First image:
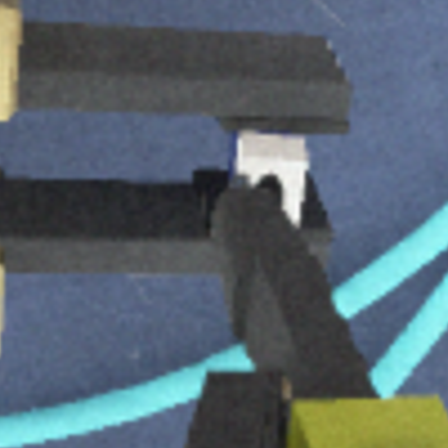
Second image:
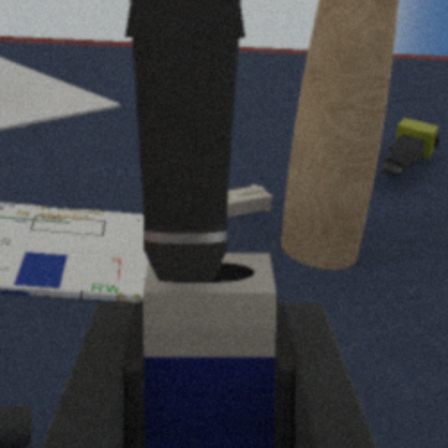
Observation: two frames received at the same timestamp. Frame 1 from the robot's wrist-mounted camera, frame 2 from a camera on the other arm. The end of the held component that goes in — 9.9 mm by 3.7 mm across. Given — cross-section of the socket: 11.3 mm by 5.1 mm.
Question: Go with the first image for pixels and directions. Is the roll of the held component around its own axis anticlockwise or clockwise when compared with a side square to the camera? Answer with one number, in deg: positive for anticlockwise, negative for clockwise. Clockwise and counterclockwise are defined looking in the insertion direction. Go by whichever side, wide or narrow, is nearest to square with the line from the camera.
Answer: -25.8
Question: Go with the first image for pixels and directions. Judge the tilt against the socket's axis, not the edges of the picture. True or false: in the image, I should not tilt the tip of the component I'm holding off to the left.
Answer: True
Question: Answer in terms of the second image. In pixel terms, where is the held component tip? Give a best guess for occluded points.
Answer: (185, 279)
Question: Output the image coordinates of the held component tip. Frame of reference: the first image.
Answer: (235, 193)
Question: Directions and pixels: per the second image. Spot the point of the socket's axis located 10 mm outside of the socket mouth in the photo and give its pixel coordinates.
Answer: (209, 195)
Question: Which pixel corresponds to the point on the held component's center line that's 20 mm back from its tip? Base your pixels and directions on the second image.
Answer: (186, 107)
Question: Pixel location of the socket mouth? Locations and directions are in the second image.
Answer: (209, 272)
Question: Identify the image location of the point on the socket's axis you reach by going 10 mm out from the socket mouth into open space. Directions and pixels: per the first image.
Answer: (267, 243)
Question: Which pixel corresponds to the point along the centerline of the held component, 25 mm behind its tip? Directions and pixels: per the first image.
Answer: (273, 288)
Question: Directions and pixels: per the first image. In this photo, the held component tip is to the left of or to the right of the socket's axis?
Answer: Left
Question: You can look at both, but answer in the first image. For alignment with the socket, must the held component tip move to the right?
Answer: Yes
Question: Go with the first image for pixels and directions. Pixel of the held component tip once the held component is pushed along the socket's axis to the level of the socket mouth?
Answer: (235, 188)
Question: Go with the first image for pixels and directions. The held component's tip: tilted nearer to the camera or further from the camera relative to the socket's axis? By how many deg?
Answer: 1.5° nearer
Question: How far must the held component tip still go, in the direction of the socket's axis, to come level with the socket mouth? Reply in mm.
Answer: 2 mm
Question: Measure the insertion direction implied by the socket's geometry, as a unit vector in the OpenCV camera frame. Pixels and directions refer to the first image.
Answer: [-0.09, -0.36, 0.93]
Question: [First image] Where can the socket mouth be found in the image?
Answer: (266, 209)
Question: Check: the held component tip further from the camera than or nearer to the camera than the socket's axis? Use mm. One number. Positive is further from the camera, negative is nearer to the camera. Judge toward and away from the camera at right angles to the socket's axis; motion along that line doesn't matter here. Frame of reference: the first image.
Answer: -3
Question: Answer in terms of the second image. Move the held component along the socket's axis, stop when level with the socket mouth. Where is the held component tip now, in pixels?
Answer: (185, 293)
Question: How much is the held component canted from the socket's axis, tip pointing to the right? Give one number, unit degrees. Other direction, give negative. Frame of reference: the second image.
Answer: -0.4
